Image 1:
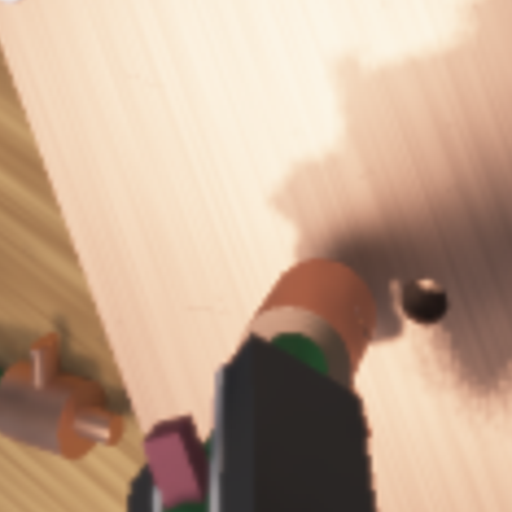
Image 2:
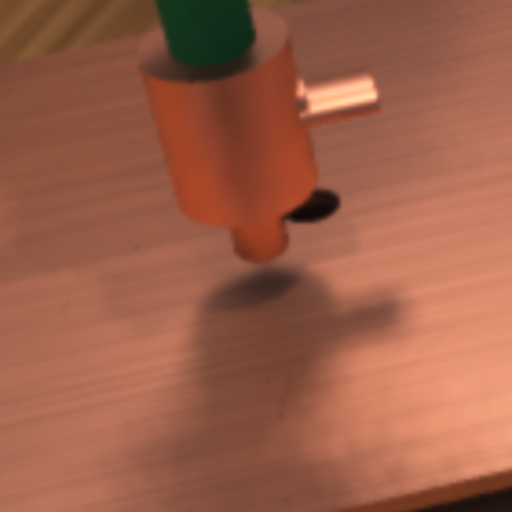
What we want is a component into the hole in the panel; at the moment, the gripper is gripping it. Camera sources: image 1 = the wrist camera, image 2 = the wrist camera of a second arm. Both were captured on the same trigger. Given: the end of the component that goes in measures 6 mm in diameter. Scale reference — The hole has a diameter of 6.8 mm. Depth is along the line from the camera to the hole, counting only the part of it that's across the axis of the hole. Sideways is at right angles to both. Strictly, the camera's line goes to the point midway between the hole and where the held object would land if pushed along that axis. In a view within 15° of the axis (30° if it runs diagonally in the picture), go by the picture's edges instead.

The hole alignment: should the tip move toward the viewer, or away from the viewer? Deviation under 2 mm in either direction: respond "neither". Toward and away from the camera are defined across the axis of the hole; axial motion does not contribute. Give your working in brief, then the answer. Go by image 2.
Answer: Image 2: tip at (262, 246), hole at (310, 205)
Image 1: tip at (335, 289), hole at (423, 302)
Let g be the gap along the axis, d the offset away from image 2's camera, and s the offset to the right in image 2
s ≈ -6.2 mm
In image 2 it looks -3.2 mm out along the axis: 0.83 g + 0.56 d + 0.01 s = -3.2
In image 1 it looks 3.2 mm out along the axis: 0.41 g - 0.58 d + 0.71 s = 3.2
Solving: g = 3.4 mm, d = -10.7 mm
Final answer: Away
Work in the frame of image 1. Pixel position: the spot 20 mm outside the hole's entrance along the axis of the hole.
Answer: (401, 362)
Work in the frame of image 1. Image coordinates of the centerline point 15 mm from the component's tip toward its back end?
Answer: (311, 332)
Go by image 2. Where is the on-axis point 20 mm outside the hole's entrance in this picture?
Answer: (277, 52)
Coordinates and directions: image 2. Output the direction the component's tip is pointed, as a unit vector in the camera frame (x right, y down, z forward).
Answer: [0.12, 0.78, 0.62]
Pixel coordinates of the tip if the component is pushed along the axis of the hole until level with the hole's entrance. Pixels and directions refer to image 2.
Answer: (268, 271)
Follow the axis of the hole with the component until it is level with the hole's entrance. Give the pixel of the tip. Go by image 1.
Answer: (339, 280)
